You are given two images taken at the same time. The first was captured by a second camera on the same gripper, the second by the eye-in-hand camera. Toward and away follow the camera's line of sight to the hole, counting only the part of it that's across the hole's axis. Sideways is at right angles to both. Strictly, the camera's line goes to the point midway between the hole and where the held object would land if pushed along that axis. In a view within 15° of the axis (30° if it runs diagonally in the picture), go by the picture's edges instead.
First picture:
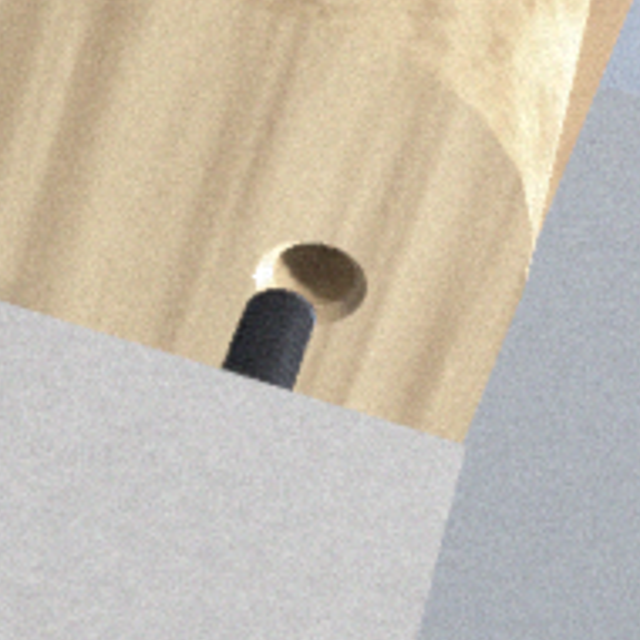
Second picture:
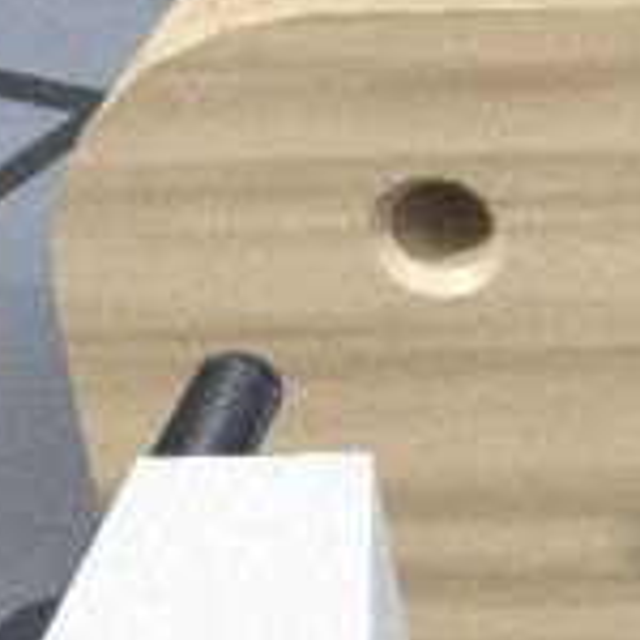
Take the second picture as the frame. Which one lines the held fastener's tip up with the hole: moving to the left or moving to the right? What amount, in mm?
3.6 mm right
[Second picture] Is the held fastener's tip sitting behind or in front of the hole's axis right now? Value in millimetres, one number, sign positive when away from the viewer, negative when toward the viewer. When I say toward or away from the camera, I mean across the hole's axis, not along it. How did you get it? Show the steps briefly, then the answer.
The second picture: tip at x=240, y=385, hole at x=436, y=236
The first picture: tip at x=280, y=313, hole at x=311, y=282
Let g be the gap along the axis, d the offset away from the second picture's camera, and s the offset to the right in the second picture
s ≈ -3.6 mm
In the second picture it looks 6.7 mm out along the axis: 0.59 g + 0.81 d + 0.02 s = 6.7
In the first picture it looks 1.5 mm out along the axis: 0.67 g - 0.37 d + 0.64 s = 1.5
Solving: g = 7.3 mm, d = 3.0 mm
Final answer: +3.0
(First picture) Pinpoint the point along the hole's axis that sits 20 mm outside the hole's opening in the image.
x=189, y=632
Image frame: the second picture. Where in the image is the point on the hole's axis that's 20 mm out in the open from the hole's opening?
x=255, y=622
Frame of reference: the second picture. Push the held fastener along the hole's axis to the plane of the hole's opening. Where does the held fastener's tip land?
x=307, y=258
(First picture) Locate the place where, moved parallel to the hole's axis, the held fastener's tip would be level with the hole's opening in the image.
x=320, y=201
